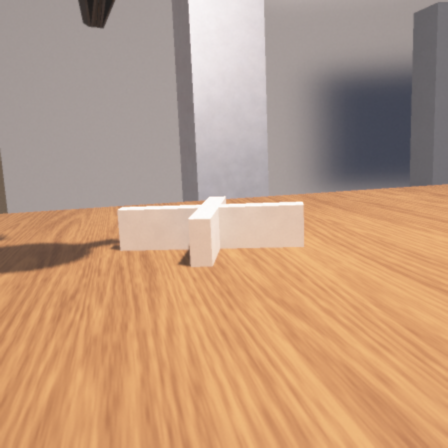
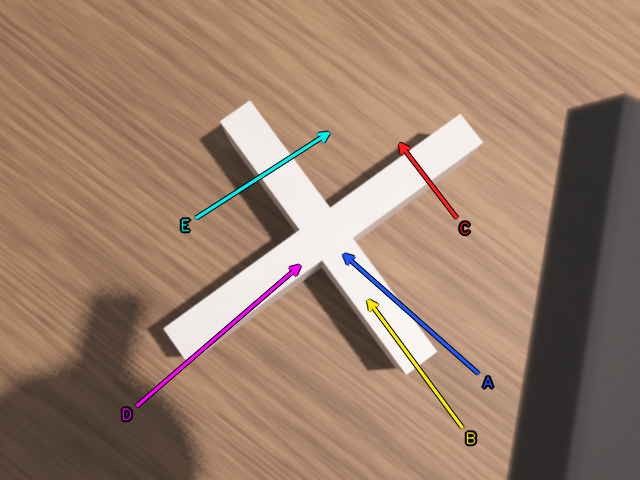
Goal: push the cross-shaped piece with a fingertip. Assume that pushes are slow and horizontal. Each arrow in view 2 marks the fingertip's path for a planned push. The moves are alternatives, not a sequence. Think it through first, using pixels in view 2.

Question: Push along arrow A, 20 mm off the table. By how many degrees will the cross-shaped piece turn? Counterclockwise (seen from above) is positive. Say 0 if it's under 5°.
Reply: Center of mass: (325, 239)
Path: (477, 373) to (344, 255)
The line of the push goes through the center of mass.
The fingertip meets that side 78° from head-on, so it slides along it, and the force ends up left of the center of mass.
That turns it clockwise.
Answer: -12

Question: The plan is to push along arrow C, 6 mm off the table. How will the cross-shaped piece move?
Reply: Center of mass: (325, 239)
Path: (456, 217) to (400, 144)
Looking along the push, its line passes 54 mm right of the center of mass.
Pushing on the right turns it counterclockwise.
Answer: It slides, and turns counterclockwise by about 20° (seen from above).
